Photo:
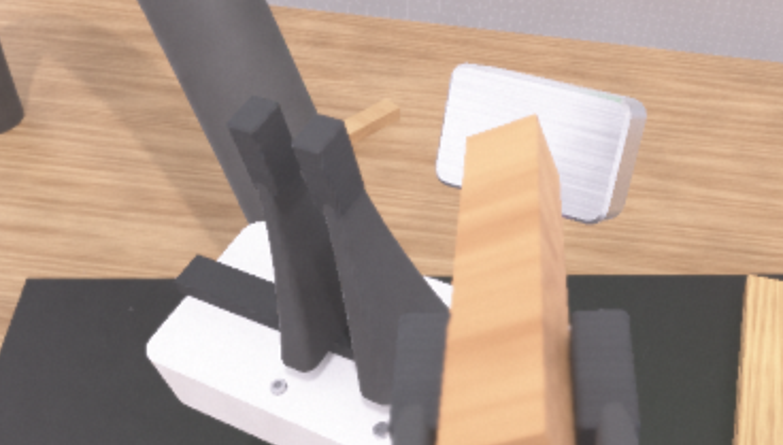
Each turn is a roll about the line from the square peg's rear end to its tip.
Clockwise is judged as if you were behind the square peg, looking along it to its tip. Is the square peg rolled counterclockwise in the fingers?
yes

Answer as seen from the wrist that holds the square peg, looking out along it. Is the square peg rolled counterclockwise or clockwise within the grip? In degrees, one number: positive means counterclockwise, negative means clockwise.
19
